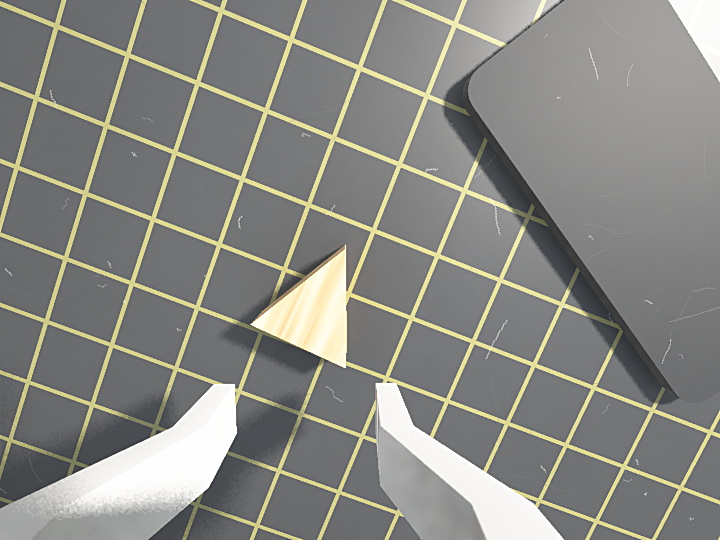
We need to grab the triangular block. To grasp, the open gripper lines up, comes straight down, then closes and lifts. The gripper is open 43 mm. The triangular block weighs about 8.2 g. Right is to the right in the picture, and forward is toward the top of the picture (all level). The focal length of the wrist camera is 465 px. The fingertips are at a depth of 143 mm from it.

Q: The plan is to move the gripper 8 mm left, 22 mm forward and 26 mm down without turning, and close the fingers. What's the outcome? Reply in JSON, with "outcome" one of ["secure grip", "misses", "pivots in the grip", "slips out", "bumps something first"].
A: {"outcome": "secure grip"}

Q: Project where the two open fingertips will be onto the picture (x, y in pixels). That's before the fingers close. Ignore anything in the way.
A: (230, 318) and (351, 317)

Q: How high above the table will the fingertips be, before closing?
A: 15 mm

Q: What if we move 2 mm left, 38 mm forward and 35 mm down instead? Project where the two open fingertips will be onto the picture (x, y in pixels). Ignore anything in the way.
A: (250, 270) and (366, 270)

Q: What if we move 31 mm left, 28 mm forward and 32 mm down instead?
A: (169, 297) and (286, 296)
